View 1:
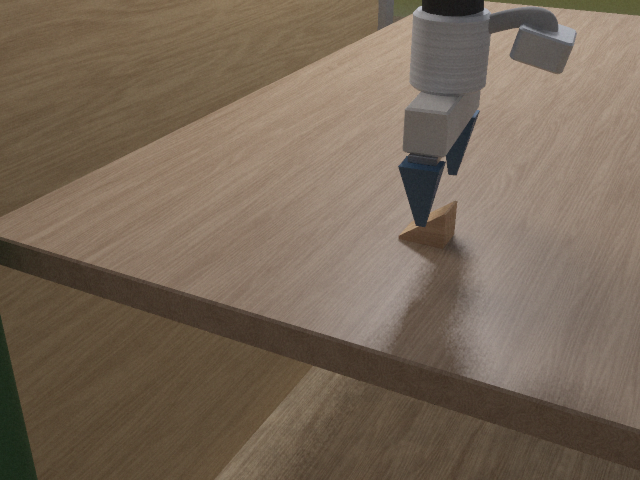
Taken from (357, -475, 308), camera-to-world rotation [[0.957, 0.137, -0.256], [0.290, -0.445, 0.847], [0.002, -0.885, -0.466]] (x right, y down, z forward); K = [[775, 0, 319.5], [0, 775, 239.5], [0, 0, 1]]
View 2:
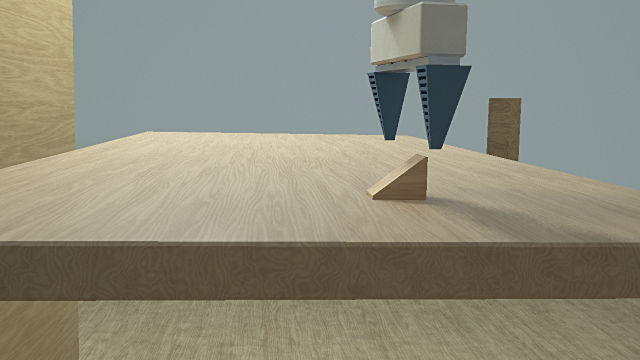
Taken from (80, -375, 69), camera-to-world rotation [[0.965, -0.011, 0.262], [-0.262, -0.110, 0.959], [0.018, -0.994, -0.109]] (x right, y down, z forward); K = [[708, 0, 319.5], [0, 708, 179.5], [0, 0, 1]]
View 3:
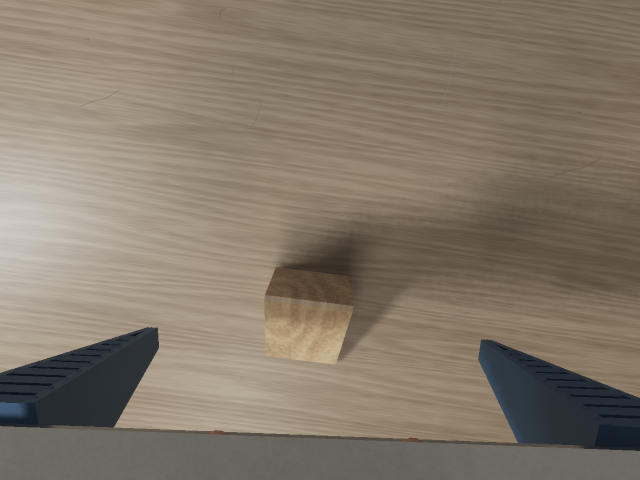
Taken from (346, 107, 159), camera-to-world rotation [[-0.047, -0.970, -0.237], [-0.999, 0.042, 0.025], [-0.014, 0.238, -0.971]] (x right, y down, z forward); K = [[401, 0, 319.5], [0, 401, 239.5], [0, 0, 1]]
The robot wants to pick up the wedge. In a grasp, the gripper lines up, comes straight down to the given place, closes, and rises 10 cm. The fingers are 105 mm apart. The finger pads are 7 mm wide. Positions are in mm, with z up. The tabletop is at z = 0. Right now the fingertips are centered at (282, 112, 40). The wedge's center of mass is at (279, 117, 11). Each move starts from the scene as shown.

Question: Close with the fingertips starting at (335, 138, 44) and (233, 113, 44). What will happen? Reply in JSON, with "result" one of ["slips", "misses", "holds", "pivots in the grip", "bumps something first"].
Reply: {"result": "misses"}

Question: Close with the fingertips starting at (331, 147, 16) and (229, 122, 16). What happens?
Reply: It slips out as the fingers close.

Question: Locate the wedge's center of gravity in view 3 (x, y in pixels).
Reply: (306, 314)

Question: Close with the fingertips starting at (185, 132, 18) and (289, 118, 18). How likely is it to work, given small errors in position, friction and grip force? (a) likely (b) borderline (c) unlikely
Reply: c

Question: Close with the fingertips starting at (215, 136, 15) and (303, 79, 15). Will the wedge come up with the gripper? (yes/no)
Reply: no

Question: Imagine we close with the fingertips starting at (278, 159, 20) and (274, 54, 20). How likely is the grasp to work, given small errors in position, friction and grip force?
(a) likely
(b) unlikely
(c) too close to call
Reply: c

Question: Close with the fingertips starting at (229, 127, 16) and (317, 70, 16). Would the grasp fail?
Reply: Yes.

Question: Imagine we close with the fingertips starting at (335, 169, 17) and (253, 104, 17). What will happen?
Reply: It slips out of the fingers as they lift.
